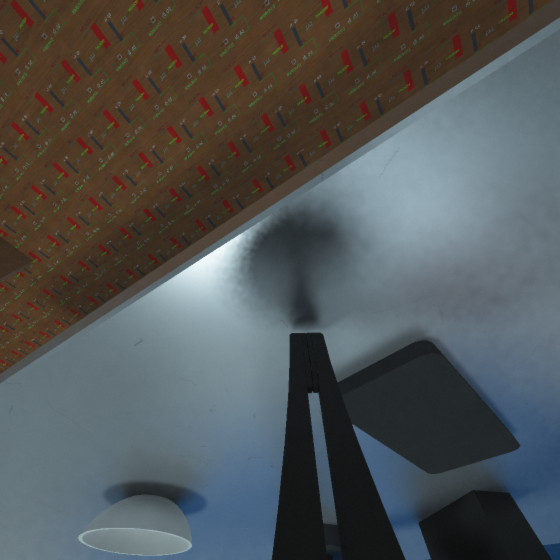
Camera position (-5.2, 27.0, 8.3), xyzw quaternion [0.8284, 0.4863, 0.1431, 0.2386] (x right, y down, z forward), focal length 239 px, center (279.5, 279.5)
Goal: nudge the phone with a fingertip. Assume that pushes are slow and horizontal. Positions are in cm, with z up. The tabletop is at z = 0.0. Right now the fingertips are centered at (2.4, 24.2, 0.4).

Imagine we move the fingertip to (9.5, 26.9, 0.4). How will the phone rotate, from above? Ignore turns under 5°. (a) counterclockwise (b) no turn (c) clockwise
b

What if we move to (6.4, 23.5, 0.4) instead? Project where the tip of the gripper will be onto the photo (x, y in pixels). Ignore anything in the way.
(326, 385)
